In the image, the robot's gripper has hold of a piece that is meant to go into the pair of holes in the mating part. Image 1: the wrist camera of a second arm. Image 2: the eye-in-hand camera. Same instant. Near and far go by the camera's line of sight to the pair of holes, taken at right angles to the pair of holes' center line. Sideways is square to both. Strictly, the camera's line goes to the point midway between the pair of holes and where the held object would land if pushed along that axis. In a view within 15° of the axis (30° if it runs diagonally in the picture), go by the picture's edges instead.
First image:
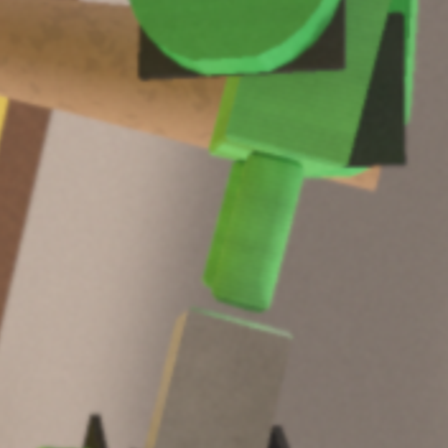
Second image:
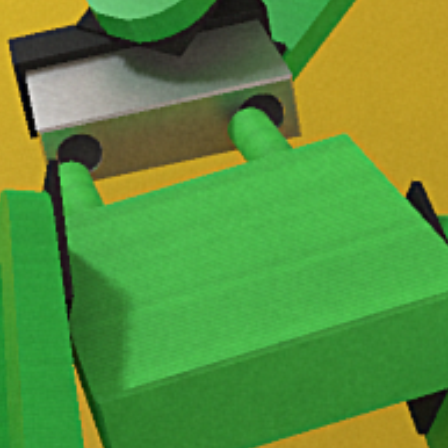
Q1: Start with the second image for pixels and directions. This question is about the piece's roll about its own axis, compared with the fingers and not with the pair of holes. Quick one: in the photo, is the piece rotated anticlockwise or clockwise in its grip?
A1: It's rotated anticlockwise in its grip.
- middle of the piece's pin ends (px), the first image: (230,298)
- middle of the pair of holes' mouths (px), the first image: (228,323)
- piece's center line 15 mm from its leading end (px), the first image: (267,160)
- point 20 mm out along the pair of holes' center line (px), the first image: (273,138)
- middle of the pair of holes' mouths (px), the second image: (170,134)
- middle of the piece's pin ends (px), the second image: (157,151)
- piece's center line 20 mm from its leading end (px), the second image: (211,242)
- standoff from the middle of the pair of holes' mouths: 2.7 mm
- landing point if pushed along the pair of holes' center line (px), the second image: (153,140)
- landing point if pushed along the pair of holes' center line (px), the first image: (224,323)
